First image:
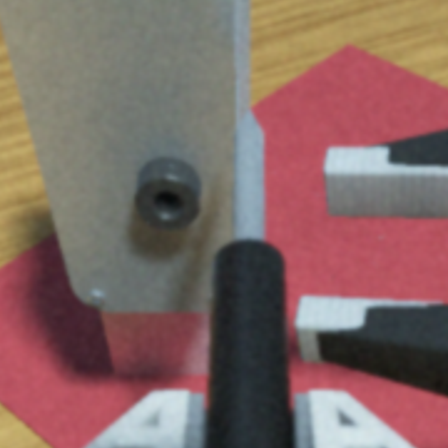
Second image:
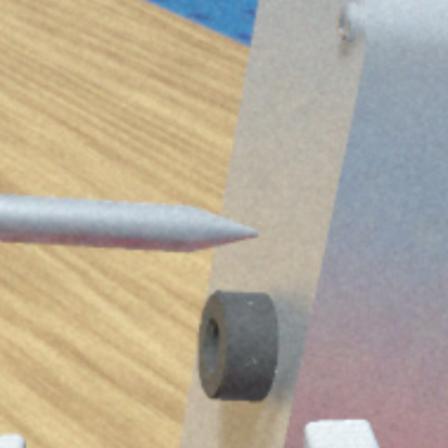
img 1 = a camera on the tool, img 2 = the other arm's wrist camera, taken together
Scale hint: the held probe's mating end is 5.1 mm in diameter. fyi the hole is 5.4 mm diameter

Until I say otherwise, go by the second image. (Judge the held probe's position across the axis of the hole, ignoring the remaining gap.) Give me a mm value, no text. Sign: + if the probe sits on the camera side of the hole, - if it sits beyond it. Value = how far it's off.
24.1

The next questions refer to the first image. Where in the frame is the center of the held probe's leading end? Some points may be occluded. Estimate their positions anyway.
(248, 111)

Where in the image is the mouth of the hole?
(167, 205)

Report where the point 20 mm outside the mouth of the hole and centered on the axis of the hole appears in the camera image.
(161, 273)

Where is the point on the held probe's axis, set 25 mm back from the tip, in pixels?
(248, 202)

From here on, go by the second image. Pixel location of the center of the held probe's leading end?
(257, 233)

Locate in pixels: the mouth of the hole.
(211, 344)

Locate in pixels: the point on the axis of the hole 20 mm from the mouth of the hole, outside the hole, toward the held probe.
(51, 337)

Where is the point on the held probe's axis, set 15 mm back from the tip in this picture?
(122, 225)

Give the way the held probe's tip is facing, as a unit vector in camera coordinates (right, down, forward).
[0.98, 0.05, 0.19]

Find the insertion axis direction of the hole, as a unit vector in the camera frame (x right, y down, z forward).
[0.98, 0.05, 0.19]

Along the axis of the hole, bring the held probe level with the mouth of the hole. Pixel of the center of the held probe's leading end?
(279, 235)

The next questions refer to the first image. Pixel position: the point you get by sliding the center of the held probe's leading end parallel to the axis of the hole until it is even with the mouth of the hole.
(248, 103)

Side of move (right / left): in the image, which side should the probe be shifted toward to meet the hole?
Left

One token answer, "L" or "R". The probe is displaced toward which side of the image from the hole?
R
